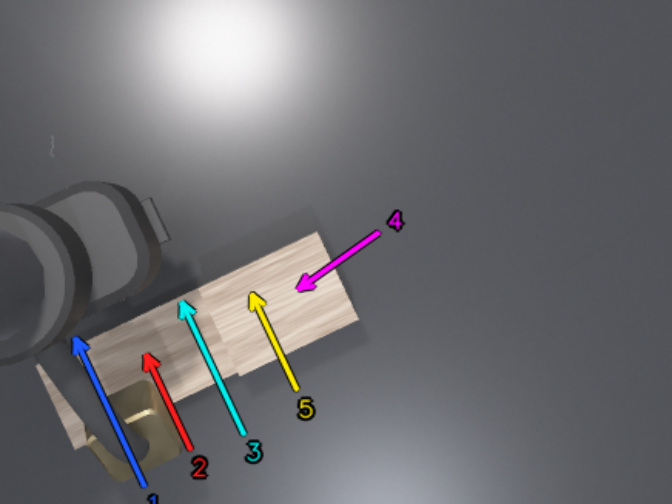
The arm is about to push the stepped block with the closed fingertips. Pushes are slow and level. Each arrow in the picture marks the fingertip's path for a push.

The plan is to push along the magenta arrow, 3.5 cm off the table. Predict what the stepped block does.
It slides along with almost no turn.
